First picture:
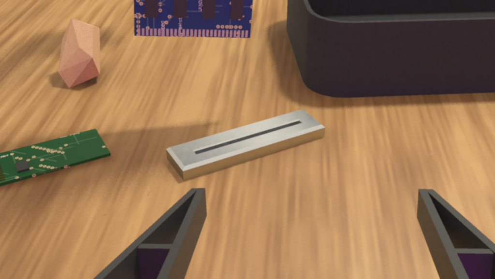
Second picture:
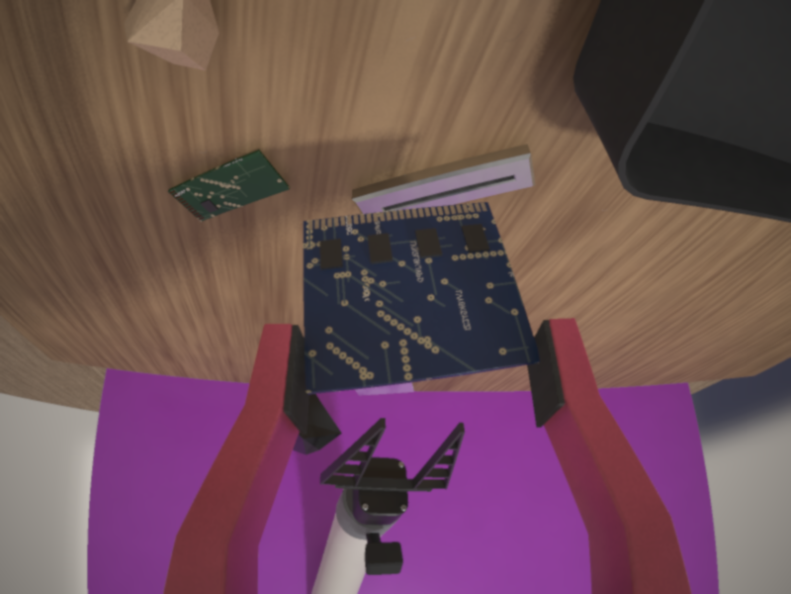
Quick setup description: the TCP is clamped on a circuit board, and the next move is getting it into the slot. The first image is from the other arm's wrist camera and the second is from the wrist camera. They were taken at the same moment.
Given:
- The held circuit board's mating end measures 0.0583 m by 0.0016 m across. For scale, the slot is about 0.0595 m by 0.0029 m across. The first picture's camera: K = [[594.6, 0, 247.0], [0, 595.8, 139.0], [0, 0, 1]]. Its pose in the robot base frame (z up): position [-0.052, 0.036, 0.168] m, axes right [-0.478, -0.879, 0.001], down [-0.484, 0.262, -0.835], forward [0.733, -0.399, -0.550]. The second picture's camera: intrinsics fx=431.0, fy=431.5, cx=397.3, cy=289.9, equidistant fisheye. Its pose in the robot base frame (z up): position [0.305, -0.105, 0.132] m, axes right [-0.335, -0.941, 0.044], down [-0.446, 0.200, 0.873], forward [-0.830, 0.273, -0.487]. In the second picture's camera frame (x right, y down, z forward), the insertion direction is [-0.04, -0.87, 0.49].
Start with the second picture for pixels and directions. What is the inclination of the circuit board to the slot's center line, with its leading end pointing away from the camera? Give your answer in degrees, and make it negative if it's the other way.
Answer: 4

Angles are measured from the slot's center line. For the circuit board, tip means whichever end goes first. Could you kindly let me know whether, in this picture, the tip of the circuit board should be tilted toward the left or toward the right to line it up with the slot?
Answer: The tip should be tilted toward the right.

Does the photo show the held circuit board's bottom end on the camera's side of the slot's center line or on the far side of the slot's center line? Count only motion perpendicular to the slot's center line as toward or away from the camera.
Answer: camera's side

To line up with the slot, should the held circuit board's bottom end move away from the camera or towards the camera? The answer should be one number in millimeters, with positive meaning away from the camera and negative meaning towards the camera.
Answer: 38.6

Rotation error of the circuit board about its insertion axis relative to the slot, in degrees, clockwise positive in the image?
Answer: +19
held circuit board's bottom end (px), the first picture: [193, 36]
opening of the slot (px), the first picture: [250, 135]
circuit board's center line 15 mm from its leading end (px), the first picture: [194, 7]
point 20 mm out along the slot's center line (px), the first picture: [250, 100]
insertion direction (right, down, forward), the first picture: [0.00, 0.84, 0.55]
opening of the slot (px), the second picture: [447, 193]
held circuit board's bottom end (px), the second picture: [397, 211]
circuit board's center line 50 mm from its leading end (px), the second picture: [423, 359]
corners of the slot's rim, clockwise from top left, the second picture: [382, 208], [514, 175], [514, 180], [384, 212]
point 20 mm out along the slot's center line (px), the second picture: [453, 230]
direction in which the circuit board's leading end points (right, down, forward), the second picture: [-0.13, -0.83, 0.55]
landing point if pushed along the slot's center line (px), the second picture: [392, 131]
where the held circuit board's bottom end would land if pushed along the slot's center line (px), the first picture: [196, 103]
